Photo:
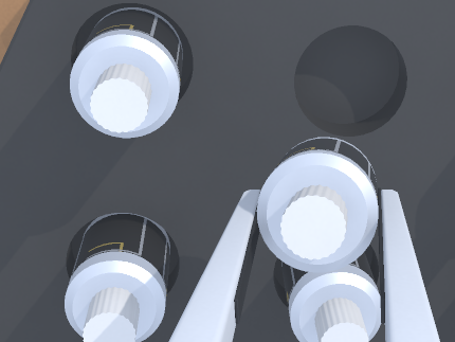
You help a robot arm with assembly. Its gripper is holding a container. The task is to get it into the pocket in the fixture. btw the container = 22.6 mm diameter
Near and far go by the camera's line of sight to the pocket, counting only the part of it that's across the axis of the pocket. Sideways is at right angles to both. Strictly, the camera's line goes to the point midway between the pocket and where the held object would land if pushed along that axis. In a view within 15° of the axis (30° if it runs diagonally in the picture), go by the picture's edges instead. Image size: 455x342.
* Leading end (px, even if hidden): [325, 187]
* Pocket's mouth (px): [351, 82]
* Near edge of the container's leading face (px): [309, 148]
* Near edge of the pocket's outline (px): [330, 29]
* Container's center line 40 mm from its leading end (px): [315, 220]
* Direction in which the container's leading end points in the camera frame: [0.00, -0.15, 0.99]
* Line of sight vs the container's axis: 9°
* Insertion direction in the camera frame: [-0.15, -0.36, 0.92]
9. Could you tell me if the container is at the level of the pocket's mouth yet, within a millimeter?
No
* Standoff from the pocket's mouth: 29 mm
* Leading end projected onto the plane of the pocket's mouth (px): [312, 145]
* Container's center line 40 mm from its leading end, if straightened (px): [350, 266]
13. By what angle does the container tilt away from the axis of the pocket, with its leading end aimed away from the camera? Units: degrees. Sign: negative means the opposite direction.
15
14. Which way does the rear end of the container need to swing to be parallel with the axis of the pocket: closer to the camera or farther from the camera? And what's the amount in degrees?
Farther, 15°
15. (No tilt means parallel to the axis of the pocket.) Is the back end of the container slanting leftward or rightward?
It slants leftward.
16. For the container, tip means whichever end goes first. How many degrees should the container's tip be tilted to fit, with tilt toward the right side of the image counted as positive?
-4°
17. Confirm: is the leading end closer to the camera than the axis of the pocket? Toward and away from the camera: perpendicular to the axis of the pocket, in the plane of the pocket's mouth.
No
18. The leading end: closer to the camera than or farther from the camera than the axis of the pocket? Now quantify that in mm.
Farther, 11 mm
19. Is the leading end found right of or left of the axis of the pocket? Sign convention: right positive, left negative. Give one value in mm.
-15
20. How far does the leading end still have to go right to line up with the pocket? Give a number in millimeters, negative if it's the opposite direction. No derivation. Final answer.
15
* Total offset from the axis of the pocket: 19 mm
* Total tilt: 15°
